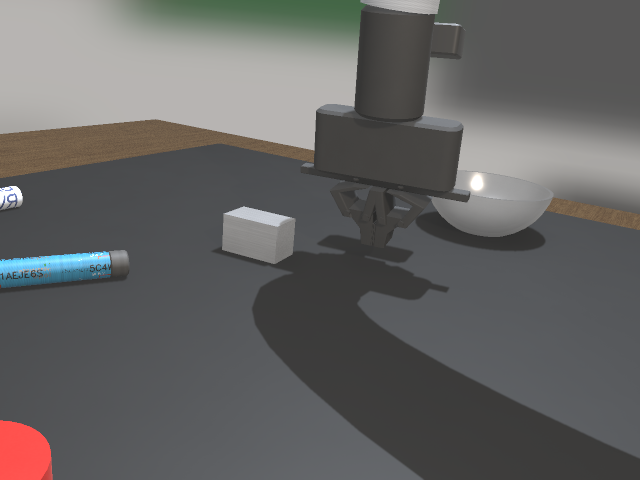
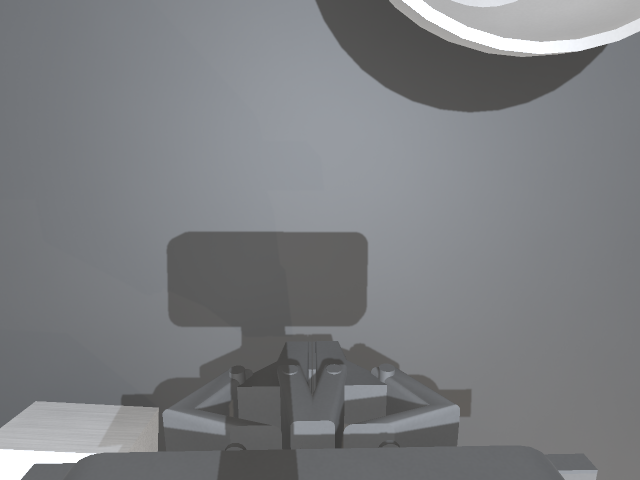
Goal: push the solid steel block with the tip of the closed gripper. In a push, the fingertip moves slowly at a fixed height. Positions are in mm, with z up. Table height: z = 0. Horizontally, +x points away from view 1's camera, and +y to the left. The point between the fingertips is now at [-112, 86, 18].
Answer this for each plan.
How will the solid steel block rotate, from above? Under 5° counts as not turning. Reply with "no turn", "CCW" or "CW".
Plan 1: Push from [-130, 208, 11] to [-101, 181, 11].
CW
